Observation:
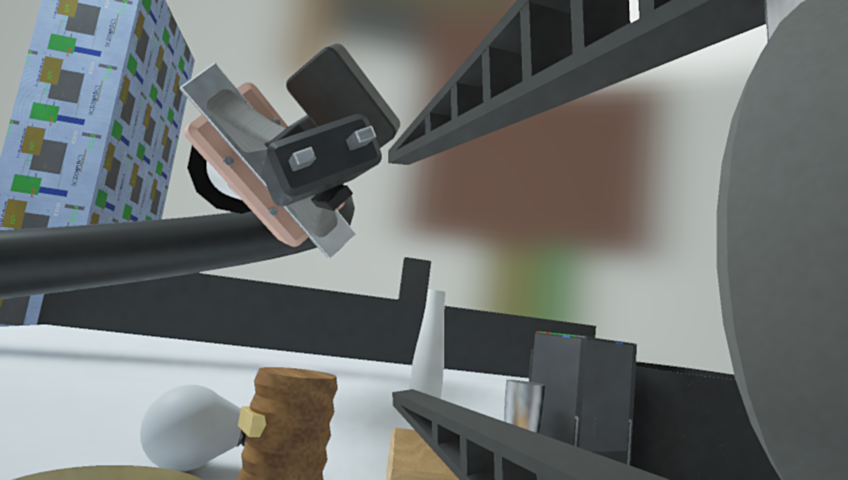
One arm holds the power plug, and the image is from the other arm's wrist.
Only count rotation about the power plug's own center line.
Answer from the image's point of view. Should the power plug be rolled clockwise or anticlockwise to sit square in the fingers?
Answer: anticlockwise
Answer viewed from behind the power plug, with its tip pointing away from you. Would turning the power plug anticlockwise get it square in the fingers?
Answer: no
